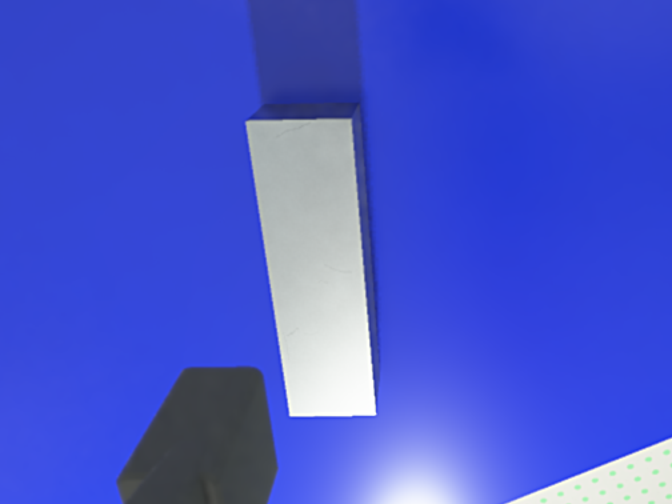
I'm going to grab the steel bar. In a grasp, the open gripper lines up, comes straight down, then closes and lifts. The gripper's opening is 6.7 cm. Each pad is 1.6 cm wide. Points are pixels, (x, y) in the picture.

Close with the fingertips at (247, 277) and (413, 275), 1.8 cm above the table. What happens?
It's held firmly, and lifts cleanly.
